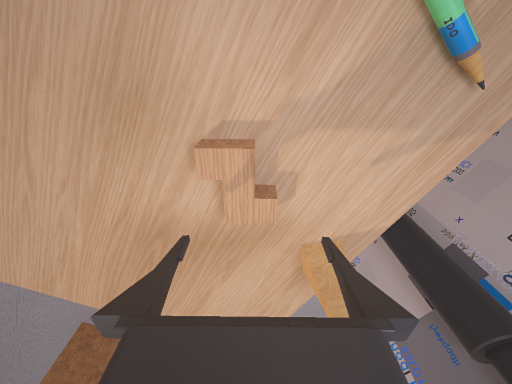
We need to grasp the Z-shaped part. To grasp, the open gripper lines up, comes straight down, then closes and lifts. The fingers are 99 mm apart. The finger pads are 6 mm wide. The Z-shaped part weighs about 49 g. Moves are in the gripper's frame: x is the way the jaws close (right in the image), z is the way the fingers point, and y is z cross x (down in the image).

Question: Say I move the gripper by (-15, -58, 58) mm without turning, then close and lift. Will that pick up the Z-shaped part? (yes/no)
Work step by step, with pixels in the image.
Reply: Open fingertips: (181, 139) and (297, 140)
Their height above the table: 6 mm
Way in: clear.
The fingers overlap it by 21 mm from their tips.
They meet a corner or a slope.
That's too steep for friction to hold.
Answer: no
